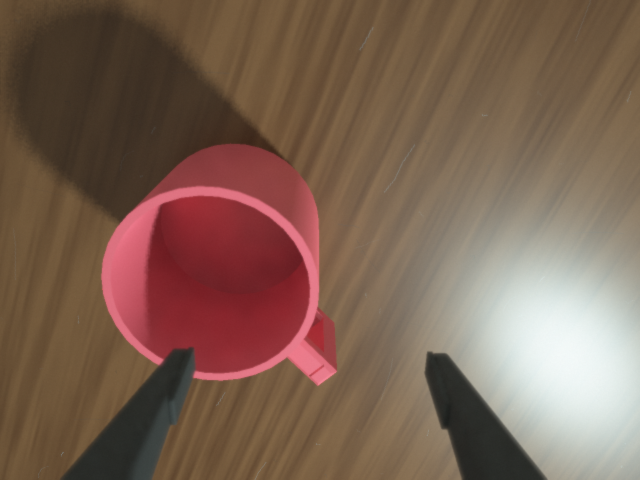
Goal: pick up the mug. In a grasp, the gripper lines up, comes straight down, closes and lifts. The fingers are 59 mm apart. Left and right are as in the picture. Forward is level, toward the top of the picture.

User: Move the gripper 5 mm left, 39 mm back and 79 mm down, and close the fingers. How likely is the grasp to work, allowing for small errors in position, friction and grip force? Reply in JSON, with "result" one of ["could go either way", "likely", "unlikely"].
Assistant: {"result": "could go either way"}

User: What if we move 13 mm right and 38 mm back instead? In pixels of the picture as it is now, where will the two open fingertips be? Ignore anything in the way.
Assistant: [251, 470] and [460, 473]
